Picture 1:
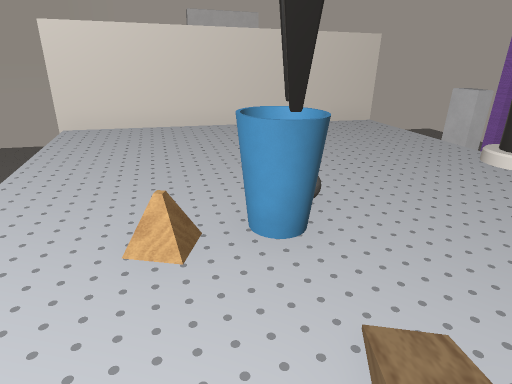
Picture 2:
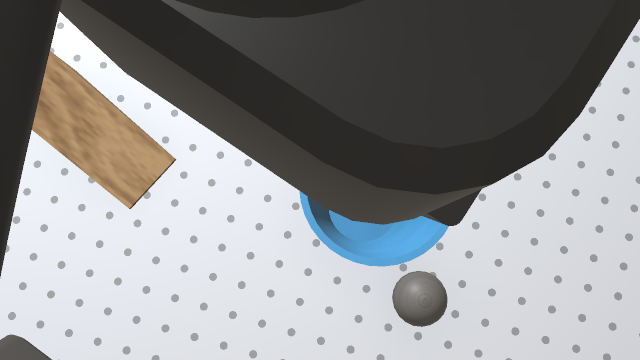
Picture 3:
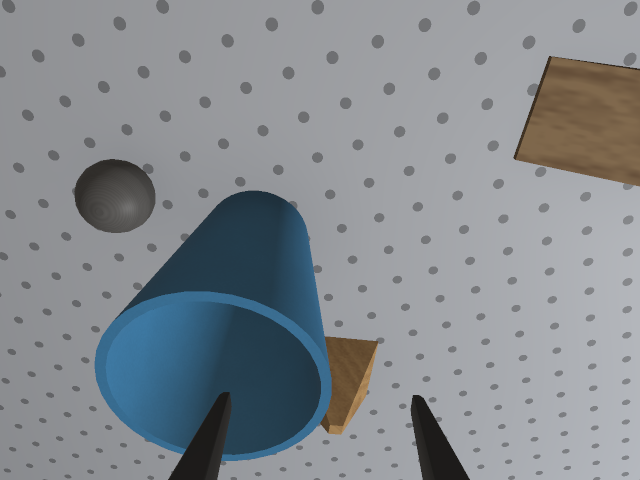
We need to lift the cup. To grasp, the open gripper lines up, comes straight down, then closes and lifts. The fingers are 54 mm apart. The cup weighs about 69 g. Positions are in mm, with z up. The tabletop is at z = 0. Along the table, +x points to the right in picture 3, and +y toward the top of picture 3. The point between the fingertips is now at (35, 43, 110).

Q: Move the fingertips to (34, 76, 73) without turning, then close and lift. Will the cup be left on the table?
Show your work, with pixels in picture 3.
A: Open fingertips: (238, 242) and (398, 244)
Their height above the table: 73 mm
Way in: a finger hits the cup at (215, 299).
Answer: Yes.

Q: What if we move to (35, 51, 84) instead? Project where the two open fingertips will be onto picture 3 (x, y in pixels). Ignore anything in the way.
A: (243, 321) and (400, 324)

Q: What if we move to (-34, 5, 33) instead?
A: (129, 326) and (237, 327)

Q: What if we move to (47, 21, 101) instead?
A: (275, 422) and (432, 425)

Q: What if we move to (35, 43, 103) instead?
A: (235, 380) and (407, 383)

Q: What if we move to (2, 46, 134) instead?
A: (79, 464) and (294, 467)

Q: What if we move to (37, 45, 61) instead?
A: (257, 294) and (393, 296)

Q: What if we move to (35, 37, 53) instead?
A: (258, 300) and (386, 302)

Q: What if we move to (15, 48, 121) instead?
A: (145, 417) and (344, 420)
